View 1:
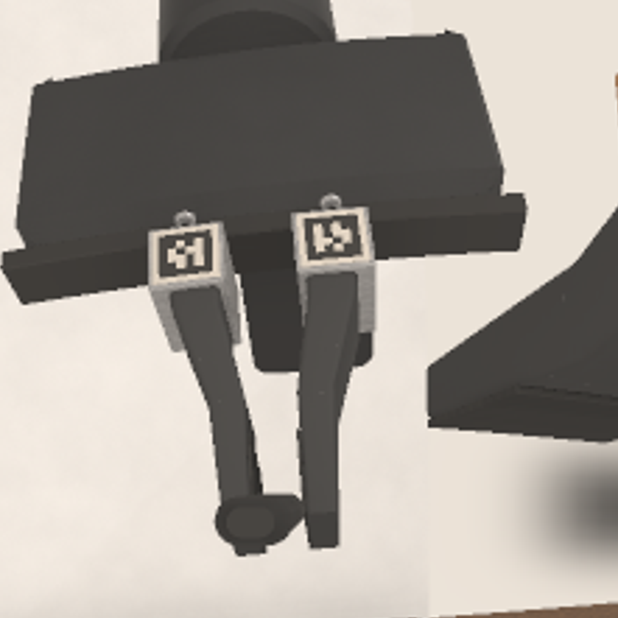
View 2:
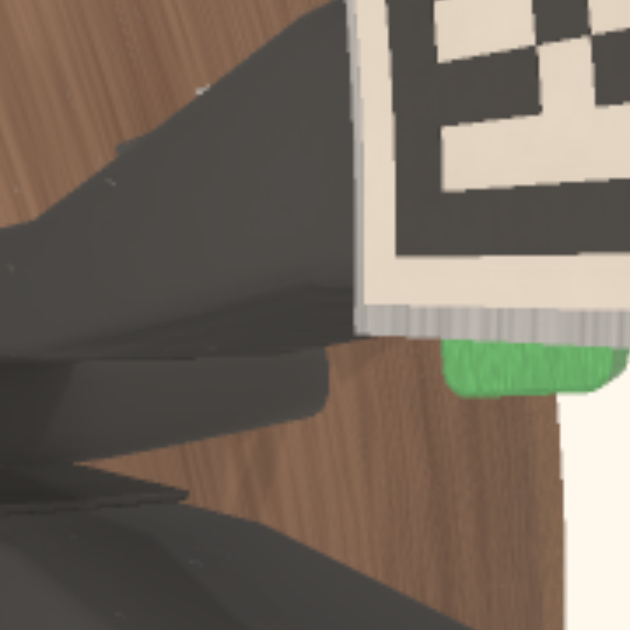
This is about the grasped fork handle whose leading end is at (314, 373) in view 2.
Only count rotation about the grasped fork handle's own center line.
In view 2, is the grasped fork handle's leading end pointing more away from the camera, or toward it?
Away

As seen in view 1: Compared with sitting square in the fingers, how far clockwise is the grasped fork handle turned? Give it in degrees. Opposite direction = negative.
5

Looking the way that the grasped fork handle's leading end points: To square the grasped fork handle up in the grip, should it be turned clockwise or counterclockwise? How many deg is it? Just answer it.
Clockwise, 5°

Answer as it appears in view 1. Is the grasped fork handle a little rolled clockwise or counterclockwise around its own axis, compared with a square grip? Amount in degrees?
Clockwise, 5°
